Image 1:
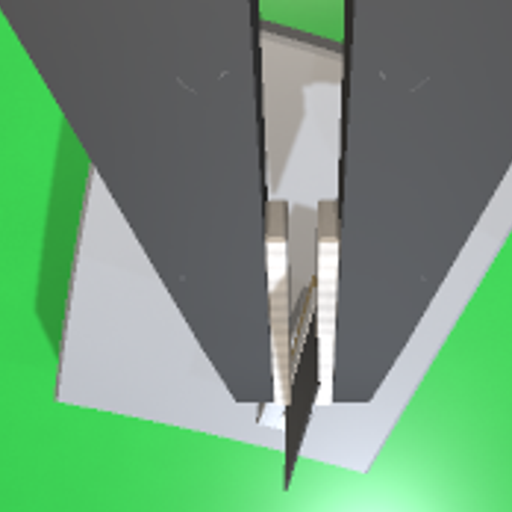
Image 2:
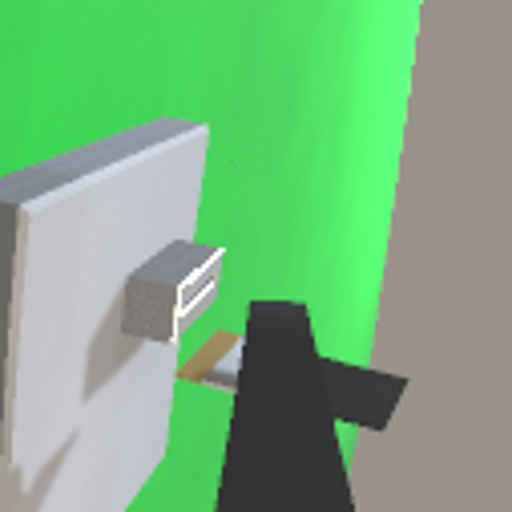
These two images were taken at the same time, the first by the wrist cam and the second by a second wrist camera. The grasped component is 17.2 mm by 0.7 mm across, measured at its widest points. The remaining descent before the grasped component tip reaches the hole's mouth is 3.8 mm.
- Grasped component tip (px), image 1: x=301, y=324
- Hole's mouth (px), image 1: x=302, y=378
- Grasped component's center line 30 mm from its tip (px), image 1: x=301, y=440
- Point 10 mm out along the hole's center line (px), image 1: x=300, y=417
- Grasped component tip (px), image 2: x=197, y=352
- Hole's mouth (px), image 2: x=200, y=293
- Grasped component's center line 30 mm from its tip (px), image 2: x=396, y=404
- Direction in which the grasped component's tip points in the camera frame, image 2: [-0.94, -0.24, 0.22]
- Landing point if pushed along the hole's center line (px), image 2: x=173, y=346
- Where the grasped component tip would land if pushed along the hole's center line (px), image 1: x=301, y=311

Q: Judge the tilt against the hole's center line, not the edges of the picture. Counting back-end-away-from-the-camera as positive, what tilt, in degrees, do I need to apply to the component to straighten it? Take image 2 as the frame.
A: 5.4 degrees

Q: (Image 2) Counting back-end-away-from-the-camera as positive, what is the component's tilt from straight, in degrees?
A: -5.4 degrees

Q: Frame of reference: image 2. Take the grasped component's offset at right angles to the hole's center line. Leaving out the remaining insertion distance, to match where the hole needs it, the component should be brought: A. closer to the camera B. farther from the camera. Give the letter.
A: B

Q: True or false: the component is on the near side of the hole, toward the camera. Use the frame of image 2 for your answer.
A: True

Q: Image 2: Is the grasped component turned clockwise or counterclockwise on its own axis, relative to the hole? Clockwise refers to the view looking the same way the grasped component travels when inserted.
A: Counterclockwise

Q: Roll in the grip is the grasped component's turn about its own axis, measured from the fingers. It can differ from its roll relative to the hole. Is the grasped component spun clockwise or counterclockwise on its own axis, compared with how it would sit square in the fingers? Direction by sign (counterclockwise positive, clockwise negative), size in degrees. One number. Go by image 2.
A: -13.7
